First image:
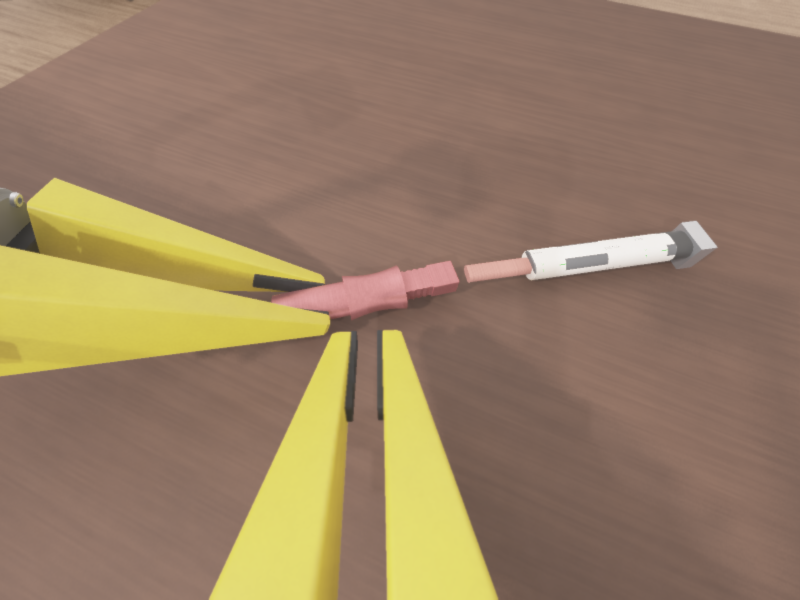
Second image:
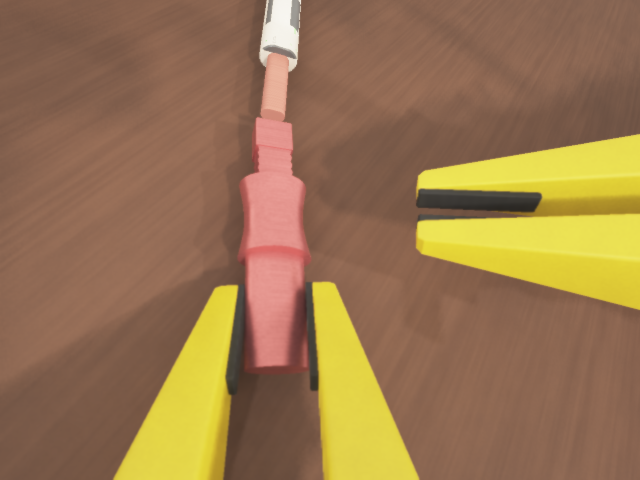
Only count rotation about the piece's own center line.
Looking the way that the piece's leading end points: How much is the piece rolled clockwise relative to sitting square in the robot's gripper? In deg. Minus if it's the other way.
16
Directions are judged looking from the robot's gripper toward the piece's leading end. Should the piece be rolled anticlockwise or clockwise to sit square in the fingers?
anticlockwise
